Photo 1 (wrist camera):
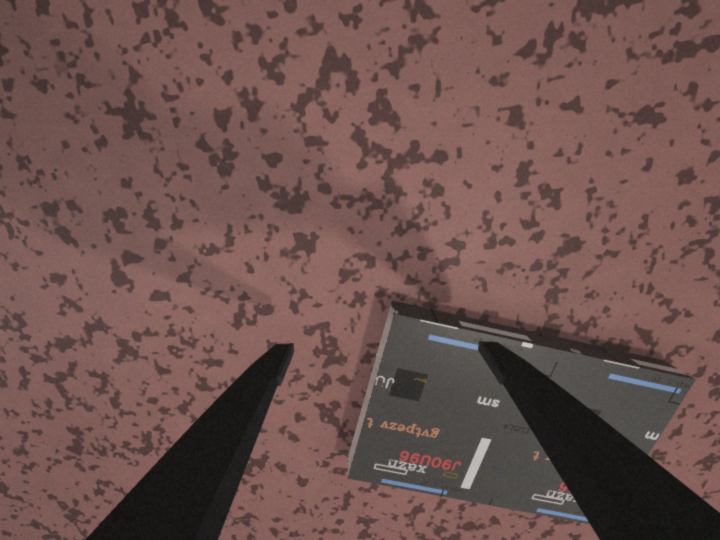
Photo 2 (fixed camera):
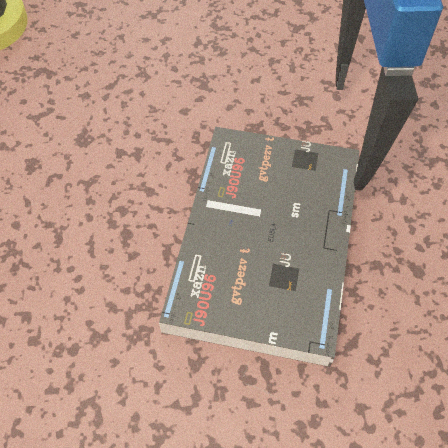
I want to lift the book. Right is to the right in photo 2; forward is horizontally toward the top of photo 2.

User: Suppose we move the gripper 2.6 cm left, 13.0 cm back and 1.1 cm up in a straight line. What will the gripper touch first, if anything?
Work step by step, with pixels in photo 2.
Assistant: Path of the gripper's tip: [347, 133] to [333, 267]
Height above the table: 3.5 cm to 4.6 cm
Nothing is in the way.
Answer: Nothing
